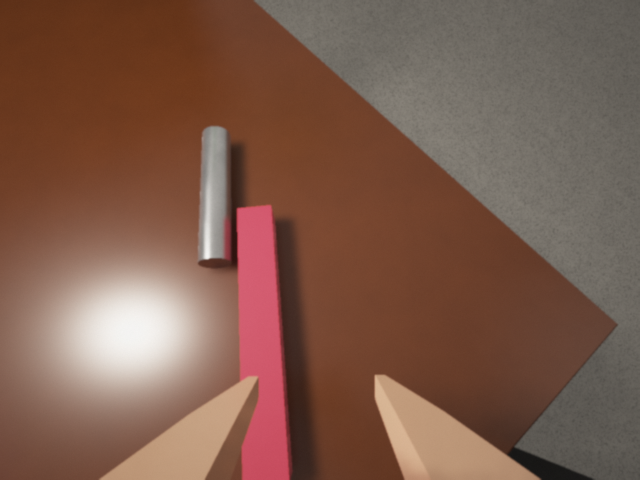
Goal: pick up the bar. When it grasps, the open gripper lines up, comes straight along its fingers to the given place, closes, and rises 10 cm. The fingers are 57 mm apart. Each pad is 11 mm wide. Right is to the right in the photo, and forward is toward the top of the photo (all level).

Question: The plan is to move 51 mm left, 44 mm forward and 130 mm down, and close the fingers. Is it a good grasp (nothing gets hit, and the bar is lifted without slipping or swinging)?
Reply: Yes

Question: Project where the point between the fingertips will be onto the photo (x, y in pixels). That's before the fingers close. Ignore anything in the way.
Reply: (262, 327)

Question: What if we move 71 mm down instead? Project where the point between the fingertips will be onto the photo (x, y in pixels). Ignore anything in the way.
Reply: (316, 381)

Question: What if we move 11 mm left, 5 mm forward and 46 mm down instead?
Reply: (300, 373)
